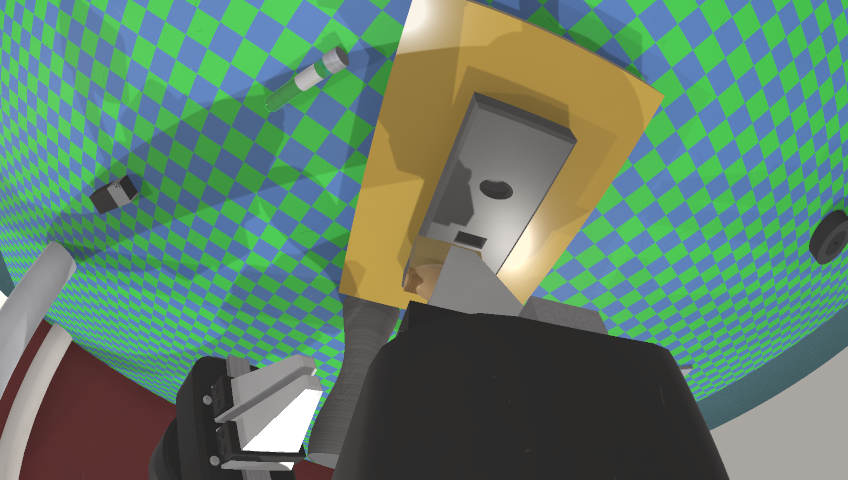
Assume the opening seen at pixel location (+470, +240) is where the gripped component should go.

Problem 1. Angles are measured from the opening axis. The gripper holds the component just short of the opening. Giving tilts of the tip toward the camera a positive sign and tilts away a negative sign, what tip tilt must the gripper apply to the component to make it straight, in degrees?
+8°
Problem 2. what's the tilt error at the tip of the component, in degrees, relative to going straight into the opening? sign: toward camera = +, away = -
-8°
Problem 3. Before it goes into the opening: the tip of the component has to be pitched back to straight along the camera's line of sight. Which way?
Toward the lens
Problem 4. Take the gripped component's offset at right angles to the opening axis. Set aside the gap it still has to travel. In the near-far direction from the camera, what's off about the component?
It's too near the camera.
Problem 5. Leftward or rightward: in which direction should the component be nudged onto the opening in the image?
Rightward
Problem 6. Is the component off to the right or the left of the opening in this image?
The left
